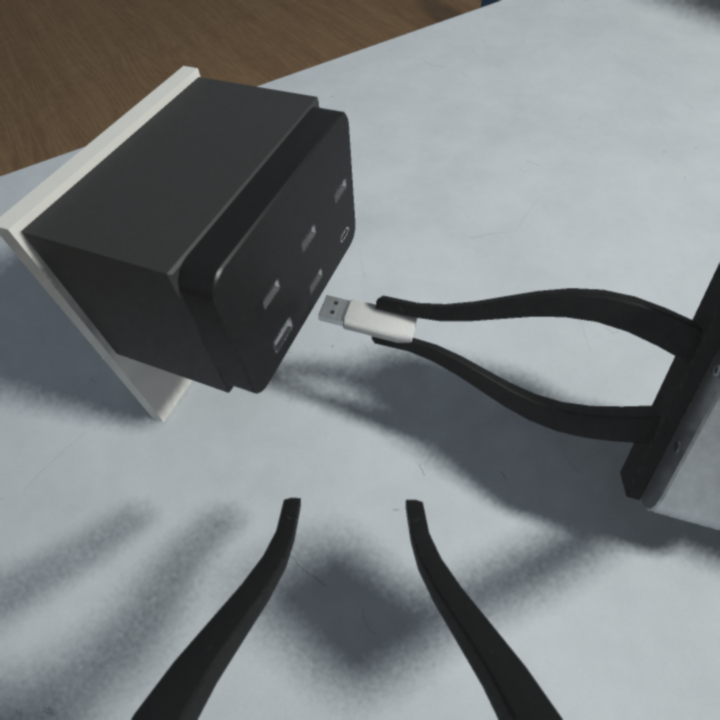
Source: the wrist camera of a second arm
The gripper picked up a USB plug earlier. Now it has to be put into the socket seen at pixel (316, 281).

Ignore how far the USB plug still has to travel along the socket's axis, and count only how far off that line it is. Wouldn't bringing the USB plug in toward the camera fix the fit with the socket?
No

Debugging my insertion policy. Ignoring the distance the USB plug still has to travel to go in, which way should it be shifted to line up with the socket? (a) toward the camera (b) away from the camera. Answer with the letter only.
b

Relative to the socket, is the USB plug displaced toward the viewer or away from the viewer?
Toward the viewer

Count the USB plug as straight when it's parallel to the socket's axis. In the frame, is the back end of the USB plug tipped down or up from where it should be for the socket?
up

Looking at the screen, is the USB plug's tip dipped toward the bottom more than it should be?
Yes

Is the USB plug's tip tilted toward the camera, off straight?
Yes.

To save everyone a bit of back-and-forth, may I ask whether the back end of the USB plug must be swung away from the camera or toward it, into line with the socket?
Toward

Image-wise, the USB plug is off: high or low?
Low

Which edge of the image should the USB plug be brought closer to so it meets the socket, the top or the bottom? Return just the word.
top
